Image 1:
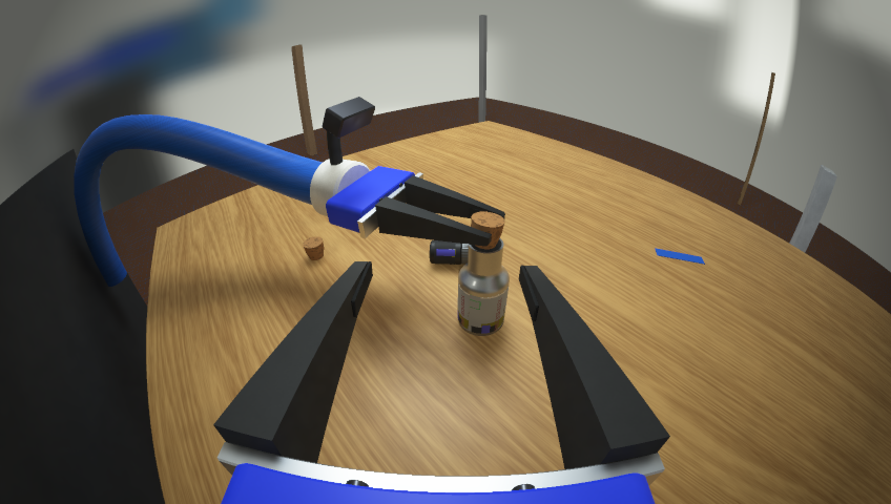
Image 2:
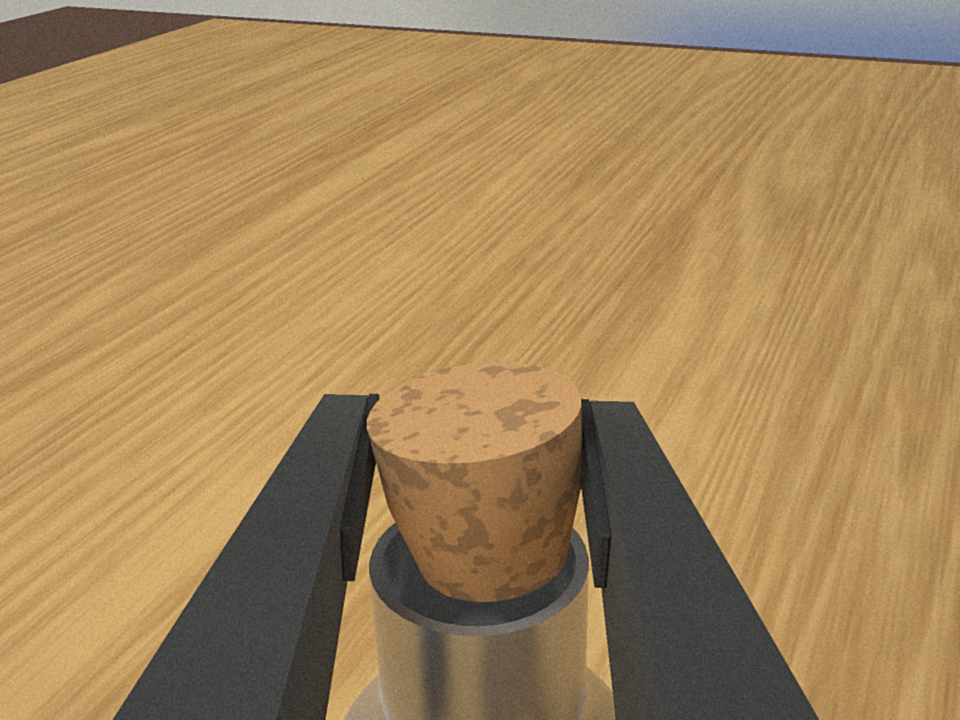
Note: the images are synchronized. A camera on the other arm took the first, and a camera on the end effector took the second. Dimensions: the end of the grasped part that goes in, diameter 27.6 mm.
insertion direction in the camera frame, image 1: [0.02, 0.81, 0.58]
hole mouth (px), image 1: (486,243)
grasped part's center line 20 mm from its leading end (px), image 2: (477,435)
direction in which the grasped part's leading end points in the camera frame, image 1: [-0.08, 0.84, 0.54]
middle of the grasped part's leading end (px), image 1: (484,242)
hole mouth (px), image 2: (478,559)
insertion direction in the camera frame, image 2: [0.03, 0.88, 0.47]
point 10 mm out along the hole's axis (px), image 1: (486,233)
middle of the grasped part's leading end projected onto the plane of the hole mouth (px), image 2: (493,563)
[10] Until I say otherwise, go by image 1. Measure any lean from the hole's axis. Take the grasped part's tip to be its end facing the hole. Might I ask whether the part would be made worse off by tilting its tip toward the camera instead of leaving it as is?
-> Yes
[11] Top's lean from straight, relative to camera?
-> 4° away from the camera.
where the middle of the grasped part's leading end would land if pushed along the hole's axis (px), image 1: (484,244)
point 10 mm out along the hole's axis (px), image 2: (476,503)
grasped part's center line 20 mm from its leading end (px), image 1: (487,223)
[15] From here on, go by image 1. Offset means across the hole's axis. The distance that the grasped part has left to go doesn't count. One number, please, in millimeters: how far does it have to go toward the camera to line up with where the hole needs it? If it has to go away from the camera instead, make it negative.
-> -1.8 mm
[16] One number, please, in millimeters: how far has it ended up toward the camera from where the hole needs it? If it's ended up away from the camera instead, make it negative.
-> +1.8 mm
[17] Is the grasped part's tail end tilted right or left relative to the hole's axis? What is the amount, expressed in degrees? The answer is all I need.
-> right, 5°
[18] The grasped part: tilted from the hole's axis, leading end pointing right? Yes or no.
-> no
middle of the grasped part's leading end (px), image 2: (493,556)
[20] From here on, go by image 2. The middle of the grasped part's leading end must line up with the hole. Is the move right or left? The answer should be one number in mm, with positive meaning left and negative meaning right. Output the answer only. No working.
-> 2.2
